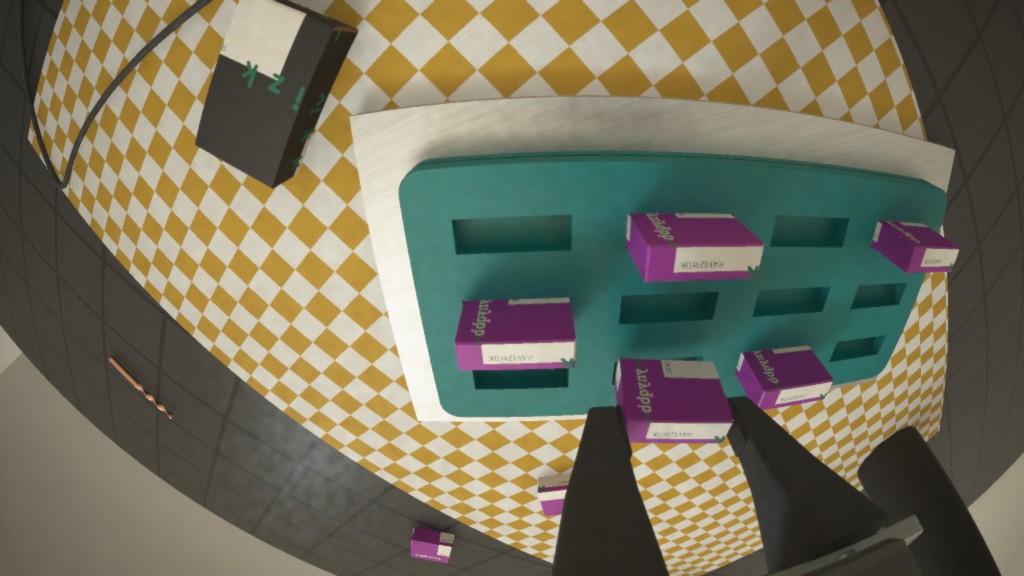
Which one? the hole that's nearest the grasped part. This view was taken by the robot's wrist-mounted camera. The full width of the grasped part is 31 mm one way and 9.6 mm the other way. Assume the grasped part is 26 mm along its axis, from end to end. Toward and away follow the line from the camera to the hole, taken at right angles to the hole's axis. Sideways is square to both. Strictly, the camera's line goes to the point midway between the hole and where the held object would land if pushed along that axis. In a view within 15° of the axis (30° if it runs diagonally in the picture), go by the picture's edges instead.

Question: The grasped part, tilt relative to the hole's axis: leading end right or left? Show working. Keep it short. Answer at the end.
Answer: Leading end at (663, 370)
20 mm back along its center line: (674, 416)
If it were straight, that would be at (680, 416)
The difference has a component of 6.5 px left
At about 3.51 px/mm, that's 6.5 / 3.51 = 1.9 mm
Its tail end leans asin(1.9 / 20) = 5° that way, so its leading end points right
=> Right

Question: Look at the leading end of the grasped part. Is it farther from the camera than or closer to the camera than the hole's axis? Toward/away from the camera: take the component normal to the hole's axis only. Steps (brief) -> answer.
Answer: Leading end at (663, 370), hole at (658, 370)
Gap along the axis ≈ 7.3 mm
Pushed straight in, it lands at (658, 356)
Its miss has a component of 13.7 px closer to the camera
Scale that way ≈ 2.11 px/mm
Offset = 13.7 / 2.11 = 6.5 mm
=> Closer

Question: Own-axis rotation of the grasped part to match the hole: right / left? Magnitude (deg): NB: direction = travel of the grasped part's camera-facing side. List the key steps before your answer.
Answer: Across its leading end, its midline runs from (618, 368) to (707, 372)
Matched to the hole, that would run from (618, 370) to (707, 370)
So it's rolled about 3° right
=> Left, 3°
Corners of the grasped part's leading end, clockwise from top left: (620, 357), (710, 362), (703, 381), (616, 378)
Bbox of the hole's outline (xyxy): [611, 355, 703, 385]
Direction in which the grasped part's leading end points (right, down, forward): [0.13, -0.50, 0.86]
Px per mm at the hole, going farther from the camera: 2.0
